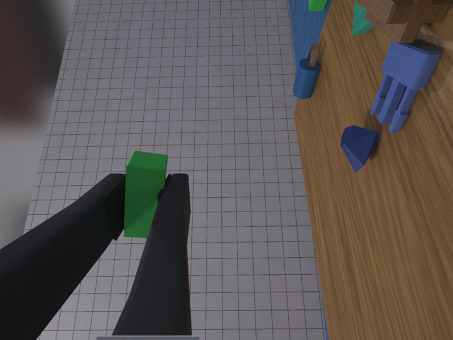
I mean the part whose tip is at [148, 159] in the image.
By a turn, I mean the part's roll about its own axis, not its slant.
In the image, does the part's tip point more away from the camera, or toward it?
Toward
